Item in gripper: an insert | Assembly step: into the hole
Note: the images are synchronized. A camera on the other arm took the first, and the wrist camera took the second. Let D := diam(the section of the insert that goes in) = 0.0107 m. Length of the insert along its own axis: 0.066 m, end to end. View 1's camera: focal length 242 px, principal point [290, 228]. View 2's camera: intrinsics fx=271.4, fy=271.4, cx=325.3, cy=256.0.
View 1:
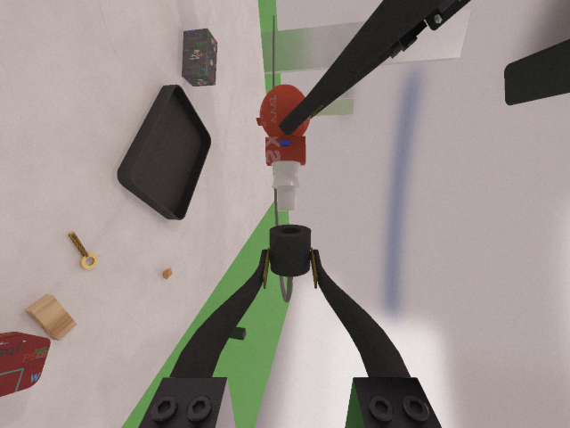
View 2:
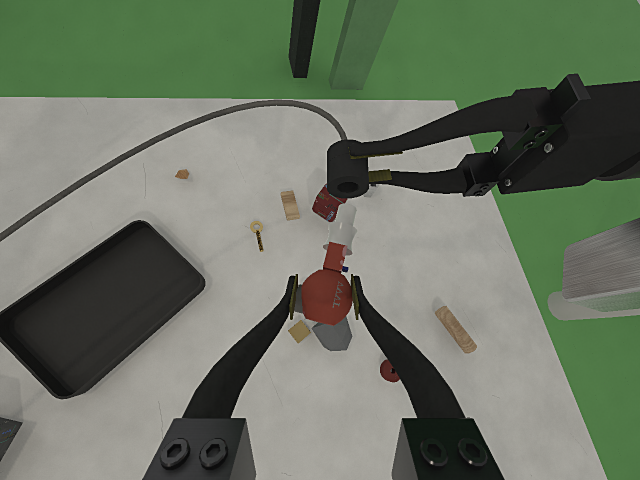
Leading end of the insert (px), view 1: [286, 210]
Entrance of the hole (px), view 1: [290, 230]
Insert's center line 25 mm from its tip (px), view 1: [286, 166]
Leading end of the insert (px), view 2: [347, 208]
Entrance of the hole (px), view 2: [347, 188]
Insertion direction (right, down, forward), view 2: [0.00, -0.96, 0.29]
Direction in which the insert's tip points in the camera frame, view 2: [0.24, -0.93, 0.27]
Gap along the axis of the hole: 12 mm
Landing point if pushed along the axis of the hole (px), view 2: [347, 189]
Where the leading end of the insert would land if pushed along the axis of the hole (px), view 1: [286, 230]

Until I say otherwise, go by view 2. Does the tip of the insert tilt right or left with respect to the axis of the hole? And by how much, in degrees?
13.9° right

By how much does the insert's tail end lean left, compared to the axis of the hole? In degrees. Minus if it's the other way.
+13.9

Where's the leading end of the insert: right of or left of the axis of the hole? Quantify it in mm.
0 mm

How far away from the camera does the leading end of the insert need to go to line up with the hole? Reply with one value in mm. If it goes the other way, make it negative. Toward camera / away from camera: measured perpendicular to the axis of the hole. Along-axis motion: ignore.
-2
